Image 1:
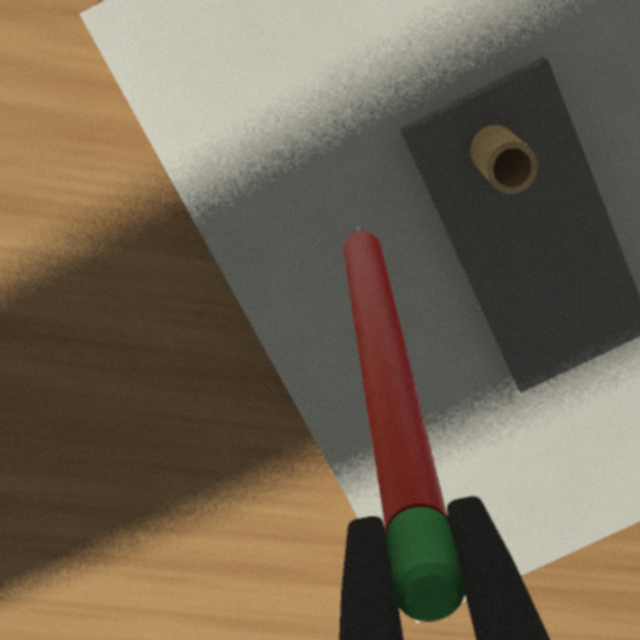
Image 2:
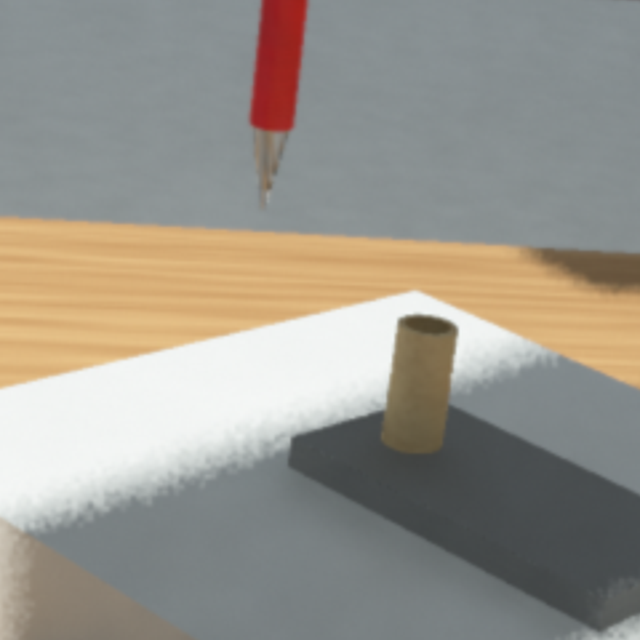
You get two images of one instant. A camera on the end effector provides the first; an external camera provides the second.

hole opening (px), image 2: (428, 325)
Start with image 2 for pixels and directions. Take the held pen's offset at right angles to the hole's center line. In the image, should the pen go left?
No
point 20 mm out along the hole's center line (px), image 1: (529, 184)
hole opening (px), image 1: (512, 167)
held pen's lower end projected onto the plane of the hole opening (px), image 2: (247, 344)
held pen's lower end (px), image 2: (262, 208)
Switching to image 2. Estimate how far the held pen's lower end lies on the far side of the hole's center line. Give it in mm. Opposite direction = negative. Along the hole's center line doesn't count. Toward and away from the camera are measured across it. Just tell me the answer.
-21
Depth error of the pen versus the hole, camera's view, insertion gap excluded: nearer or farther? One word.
nearer
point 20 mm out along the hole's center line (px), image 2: (441, 228)
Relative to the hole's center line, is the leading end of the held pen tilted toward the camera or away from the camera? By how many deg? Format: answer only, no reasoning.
away, 3°
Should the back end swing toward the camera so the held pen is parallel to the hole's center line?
no
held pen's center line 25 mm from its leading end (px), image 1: (364, 263)
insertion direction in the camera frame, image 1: [-0.11, -0.43, 0.90]
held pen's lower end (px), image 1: (358, 228)
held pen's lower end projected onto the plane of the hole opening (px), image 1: (349, 202)
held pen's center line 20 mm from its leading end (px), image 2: (273, 103)
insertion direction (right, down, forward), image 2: [-0.15, 0.94, 0.30]
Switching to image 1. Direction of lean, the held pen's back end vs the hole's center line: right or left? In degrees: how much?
left, 1°
